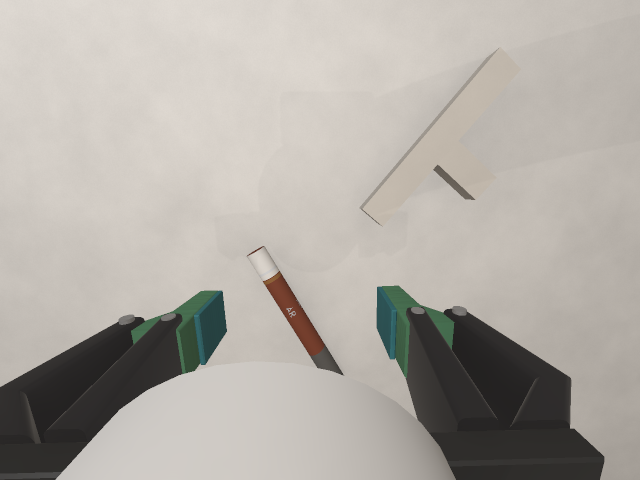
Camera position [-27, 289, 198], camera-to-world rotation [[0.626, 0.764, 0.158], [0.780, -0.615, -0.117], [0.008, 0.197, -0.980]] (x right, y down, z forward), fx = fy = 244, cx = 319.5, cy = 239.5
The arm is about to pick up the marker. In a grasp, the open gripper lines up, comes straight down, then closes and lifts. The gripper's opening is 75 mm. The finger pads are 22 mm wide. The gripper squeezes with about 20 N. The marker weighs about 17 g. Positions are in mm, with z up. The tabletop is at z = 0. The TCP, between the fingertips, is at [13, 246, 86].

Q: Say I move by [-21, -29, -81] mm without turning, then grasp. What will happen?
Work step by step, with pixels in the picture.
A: Open fingertips: [218, 266] and [310, 263]
Their height above the table: 5 mm
Way in: clear.
The fingers overlap it by 11 mm from their tips.
Width at the pads: 27 mm
Once gripped, the pads press on it head-on.
Weight: about 17 g
Center of mass: [299, 321], 56 mm horizontally from the middle of where it's gripped
The pads can hold that.
Answer: It's held firmly, and lifts cleanly.

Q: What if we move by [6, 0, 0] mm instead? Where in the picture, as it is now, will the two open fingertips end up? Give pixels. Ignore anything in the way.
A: [234, 320] and [384, 316]

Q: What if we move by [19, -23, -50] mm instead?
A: [246, 315] and [350, 312]

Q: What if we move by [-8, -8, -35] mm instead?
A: [227, 282] and [345, 279]

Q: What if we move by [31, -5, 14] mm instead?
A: [251, 380] and [413, 375]

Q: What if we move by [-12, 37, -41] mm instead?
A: [279, 231] and [397, 228]

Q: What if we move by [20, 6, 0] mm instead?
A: [260, 332] and [408, 328]

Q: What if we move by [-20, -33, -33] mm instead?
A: [184, 294] and [303, 290]
